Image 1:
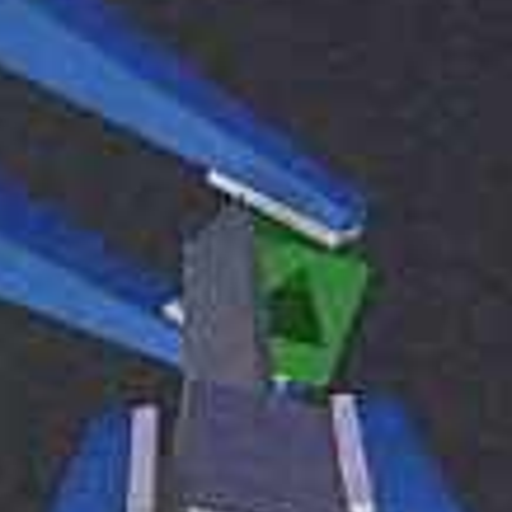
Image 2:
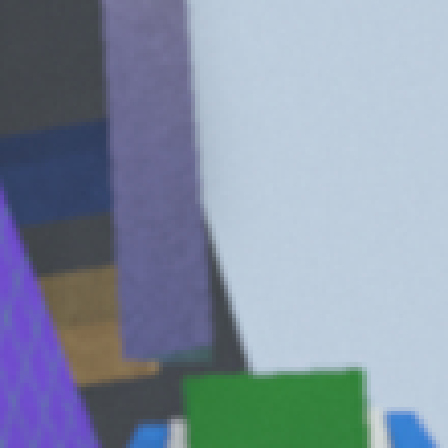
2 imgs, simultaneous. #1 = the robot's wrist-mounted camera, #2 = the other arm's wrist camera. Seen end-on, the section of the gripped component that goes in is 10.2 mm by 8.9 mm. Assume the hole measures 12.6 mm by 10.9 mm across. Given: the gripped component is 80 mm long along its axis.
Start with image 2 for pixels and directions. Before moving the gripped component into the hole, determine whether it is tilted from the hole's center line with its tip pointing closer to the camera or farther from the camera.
farther
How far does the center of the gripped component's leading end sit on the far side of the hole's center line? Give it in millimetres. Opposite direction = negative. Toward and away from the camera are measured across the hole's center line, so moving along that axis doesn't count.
-10.2
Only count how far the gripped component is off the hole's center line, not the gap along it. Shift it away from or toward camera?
Away
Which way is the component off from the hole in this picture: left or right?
left
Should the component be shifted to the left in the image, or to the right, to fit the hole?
It should be shifted to the right.
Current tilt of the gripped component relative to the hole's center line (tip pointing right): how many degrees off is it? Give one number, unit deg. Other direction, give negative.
1
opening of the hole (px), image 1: (287, 312)
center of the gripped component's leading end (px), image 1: (230, 235)
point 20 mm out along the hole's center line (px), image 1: (302, 388)
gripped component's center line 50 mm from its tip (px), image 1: (241, 426)
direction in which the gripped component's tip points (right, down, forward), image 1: [-0.01, -0.36, 0.93]
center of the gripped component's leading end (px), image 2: (182, 356)
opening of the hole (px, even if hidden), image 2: (275, 387)
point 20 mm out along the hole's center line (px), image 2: (264, 207)
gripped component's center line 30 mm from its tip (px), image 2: (163, 71)
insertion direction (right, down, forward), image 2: [0.05, 0.95, -0.29]
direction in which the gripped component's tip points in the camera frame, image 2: [0.08, 0.96, -0.26]
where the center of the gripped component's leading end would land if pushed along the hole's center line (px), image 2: (183, 371)
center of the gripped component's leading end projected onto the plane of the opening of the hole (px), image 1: (229, 230)
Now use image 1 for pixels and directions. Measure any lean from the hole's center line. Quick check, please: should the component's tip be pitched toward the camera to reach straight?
Yes
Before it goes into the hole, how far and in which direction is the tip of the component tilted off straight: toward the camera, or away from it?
2° away from the camera
